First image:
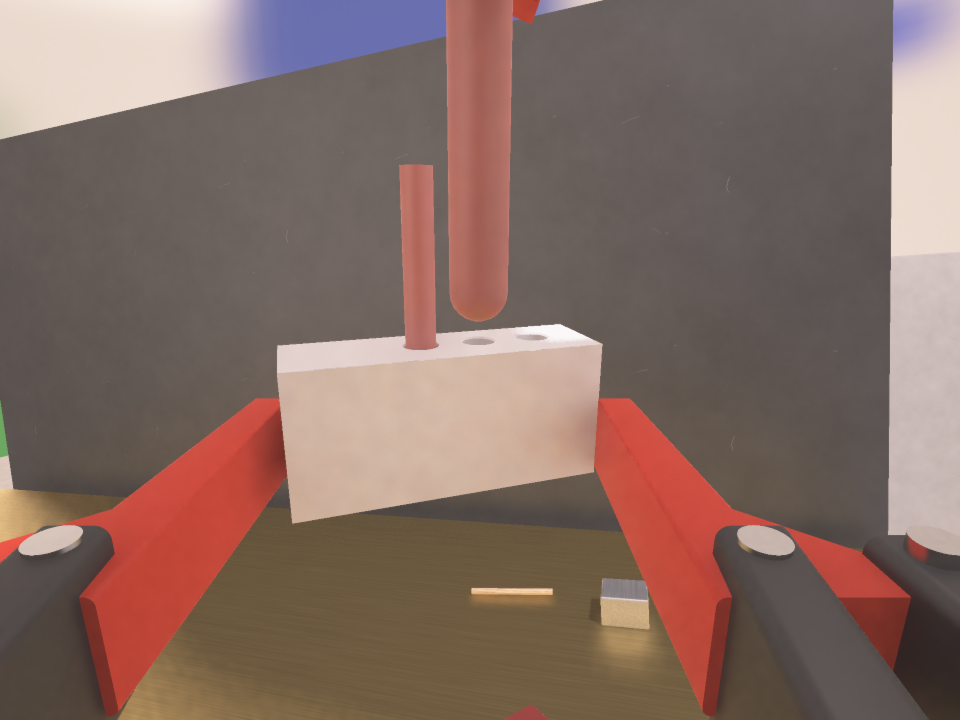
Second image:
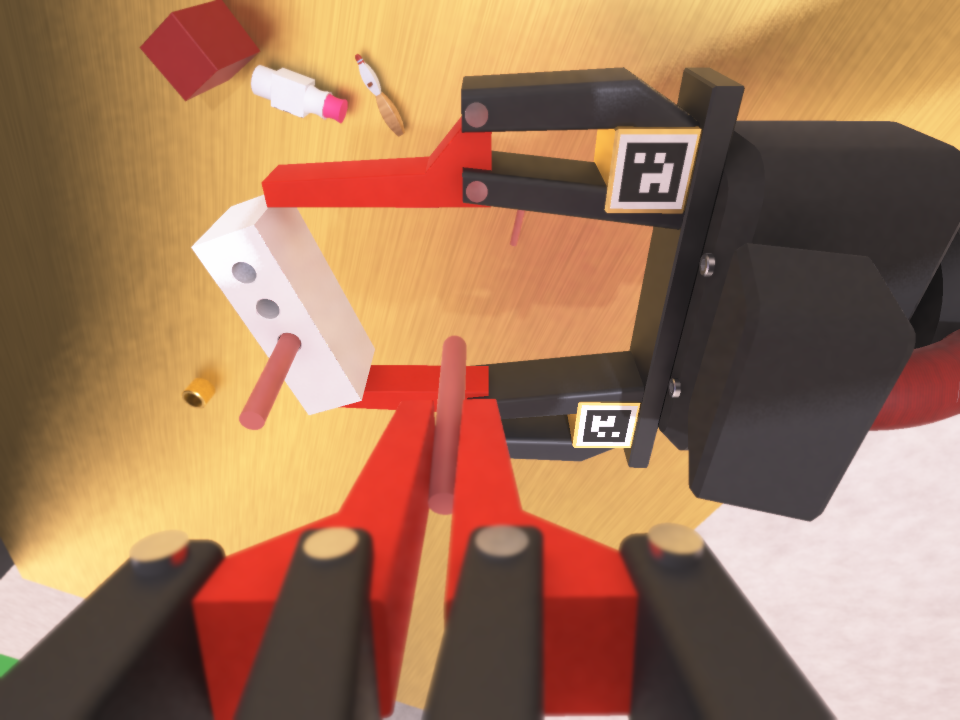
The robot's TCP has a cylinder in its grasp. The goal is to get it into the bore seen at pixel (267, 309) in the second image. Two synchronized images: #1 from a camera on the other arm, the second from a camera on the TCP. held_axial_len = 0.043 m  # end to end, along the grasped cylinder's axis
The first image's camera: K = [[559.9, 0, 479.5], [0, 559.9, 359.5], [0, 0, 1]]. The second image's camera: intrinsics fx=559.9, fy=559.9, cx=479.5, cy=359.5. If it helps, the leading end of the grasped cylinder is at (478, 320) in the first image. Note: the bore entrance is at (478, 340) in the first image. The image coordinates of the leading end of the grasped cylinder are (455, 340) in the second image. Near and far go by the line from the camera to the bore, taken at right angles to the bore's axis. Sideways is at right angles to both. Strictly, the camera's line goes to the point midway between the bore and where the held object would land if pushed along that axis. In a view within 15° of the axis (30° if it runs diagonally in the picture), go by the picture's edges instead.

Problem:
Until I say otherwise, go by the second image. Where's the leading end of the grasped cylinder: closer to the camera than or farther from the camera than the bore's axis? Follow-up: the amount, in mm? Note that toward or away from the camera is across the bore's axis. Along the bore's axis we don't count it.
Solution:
Closer, 16.2 mm

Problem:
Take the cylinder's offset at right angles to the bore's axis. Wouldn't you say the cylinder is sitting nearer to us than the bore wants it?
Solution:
Yes

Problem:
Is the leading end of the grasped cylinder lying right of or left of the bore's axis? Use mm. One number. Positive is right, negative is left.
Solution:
+39.7

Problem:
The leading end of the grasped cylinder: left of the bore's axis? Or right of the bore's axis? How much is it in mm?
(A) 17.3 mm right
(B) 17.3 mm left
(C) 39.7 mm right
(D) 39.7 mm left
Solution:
C
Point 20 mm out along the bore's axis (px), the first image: (478, 215)
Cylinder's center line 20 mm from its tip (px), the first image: (479, 59)
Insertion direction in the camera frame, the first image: [0.00, 0.96, 0.28]
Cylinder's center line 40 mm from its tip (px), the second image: (445, 490)
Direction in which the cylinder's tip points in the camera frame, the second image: [0.00, -0.59, 0.81]
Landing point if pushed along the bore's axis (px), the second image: (456, 308)
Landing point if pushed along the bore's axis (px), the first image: (478, 457)
